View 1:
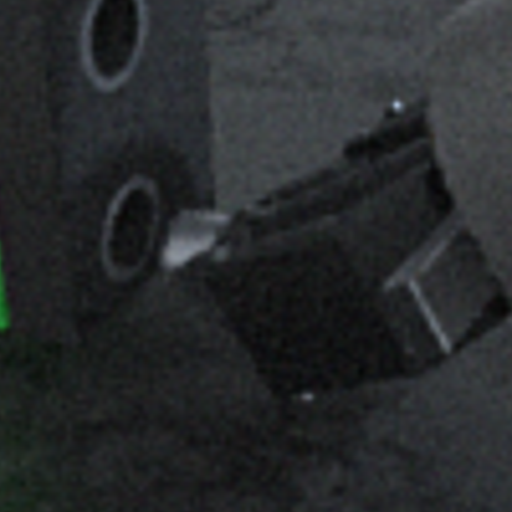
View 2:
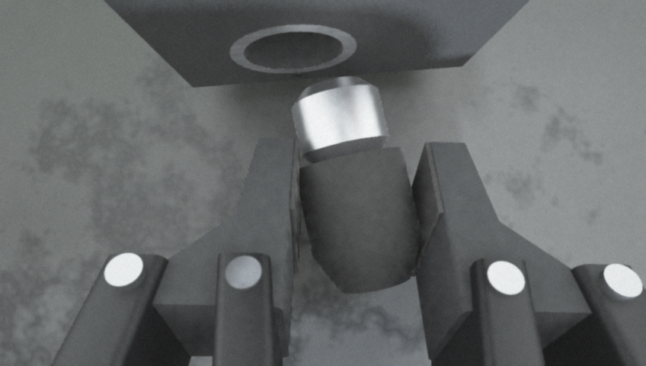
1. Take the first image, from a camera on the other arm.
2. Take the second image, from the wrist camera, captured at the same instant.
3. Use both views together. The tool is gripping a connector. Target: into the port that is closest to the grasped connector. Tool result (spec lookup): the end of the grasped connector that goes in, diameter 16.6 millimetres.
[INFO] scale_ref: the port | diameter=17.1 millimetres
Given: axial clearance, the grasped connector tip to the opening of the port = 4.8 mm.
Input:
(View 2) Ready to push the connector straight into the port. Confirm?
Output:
No. Tilt the connector's tail end 7 degrees left, pivoting on its leading end. Shift the connector 6.3 mm left and 6.7 mm toward the camera. Then guide it straight in.
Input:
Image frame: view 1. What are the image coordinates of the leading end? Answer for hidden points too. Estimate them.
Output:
(170, 247)
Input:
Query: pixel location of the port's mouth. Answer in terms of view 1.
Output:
(131, 229)
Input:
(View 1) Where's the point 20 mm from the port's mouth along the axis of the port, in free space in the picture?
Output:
(220, 252)
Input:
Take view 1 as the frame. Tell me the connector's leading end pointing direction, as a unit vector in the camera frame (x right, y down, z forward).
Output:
[-0.92, -0.14, 0.37]
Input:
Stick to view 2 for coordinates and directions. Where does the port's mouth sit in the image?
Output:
(293, 52)
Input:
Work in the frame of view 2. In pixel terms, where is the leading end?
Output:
(332, 87)
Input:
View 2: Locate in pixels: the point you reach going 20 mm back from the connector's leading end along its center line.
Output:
(355, 192)
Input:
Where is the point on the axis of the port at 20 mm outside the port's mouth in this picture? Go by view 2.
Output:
(303, 167)
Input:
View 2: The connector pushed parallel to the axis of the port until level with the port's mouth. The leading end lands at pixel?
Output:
(329, 62)
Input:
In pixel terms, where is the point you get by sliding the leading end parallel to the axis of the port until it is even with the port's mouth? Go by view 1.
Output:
(150, 242)
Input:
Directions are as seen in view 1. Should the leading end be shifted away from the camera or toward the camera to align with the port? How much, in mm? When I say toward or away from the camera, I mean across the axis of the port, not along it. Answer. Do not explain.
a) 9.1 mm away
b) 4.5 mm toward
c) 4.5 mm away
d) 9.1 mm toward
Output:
d
